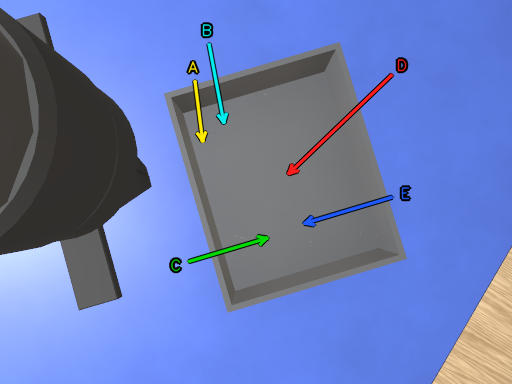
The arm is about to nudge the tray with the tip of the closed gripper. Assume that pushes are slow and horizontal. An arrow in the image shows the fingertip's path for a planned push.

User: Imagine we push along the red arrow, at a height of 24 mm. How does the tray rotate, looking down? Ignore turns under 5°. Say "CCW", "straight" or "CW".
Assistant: straight
